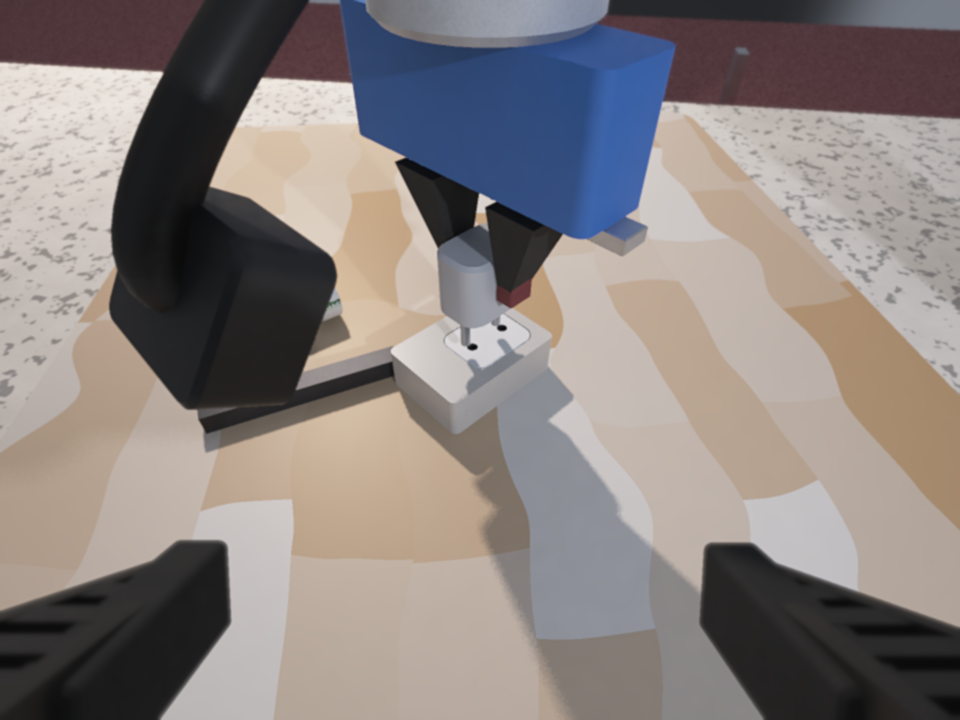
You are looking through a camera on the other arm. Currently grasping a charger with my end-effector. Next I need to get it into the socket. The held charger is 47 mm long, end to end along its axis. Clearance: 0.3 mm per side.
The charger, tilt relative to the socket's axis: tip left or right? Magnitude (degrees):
0 degrees
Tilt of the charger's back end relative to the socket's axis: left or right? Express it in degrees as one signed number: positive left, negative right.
0
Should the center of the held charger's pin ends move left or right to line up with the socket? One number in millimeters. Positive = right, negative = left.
3.0
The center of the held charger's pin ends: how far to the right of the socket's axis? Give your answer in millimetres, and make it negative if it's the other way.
-3.0
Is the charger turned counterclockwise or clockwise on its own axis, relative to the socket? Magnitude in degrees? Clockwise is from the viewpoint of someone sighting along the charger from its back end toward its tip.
2 degrees counterclockwise
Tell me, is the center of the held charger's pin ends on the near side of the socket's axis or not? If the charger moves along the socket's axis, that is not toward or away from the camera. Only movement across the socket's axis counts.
Yes
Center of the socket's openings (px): [487, 337]
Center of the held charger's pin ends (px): [480, 333]
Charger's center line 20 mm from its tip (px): [480, 298]
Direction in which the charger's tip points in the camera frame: [0.00, 0.71, 0.71]
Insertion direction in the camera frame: [0.00, 0.71, 0.70]
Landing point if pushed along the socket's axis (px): [480, 342]
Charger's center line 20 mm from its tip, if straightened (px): [481, 298]
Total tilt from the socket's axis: 0 degrees
